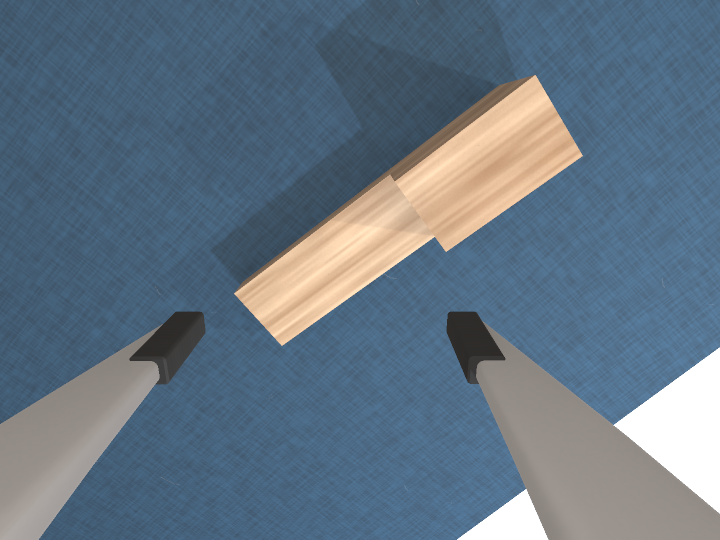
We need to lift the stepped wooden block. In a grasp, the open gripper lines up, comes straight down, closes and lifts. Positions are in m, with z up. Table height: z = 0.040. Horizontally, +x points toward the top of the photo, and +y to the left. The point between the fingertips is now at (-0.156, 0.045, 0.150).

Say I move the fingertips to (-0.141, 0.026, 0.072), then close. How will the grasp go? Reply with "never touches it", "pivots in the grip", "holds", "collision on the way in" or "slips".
collision on the way in

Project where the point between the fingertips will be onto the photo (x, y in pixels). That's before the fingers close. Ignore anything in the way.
(378, 218)
